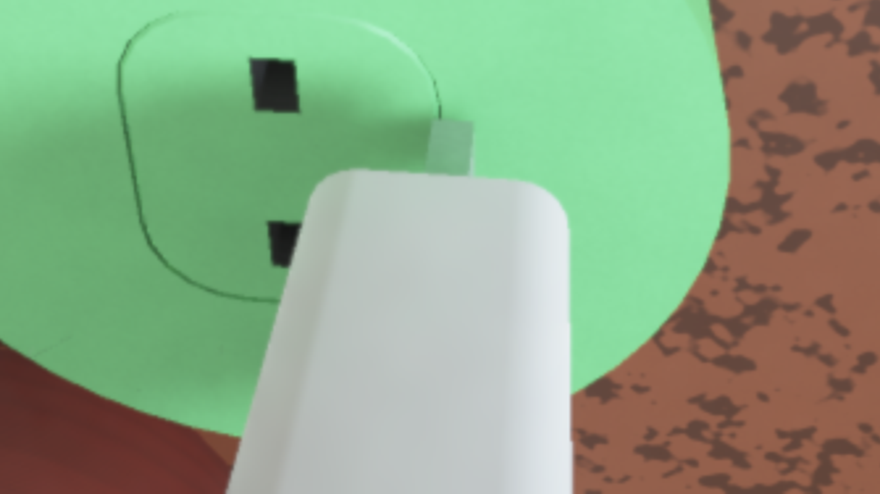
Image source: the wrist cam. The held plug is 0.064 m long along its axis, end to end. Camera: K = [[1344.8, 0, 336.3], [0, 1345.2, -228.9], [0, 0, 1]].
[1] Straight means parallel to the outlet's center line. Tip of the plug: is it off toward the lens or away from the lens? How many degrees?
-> Away from the lens, 10°
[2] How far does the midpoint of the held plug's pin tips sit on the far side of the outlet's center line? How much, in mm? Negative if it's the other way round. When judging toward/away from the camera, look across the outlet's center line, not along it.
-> 2.1
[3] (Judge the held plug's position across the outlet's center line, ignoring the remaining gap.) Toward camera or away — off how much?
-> 2.1 mm away from the camera.
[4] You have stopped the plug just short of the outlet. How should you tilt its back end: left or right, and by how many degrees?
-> Right, 2°
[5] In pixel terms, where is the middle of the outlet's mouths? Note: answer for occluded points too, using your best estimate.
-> (283, 168)
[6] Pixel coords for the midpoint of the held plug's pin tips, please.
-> (454, 241)
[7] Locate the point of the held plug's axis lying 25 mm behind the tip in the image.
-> (432, 438)
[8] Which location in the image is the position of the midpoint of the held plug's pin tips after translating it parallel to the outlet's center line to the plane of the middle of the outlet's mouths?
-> (456, 213)
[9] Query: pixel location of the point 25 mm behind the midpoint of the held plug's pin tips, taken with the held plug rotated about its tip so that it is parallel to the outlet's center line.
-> (436, 478)
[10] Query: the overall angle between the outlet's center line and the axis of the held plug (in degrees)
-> 11 deg
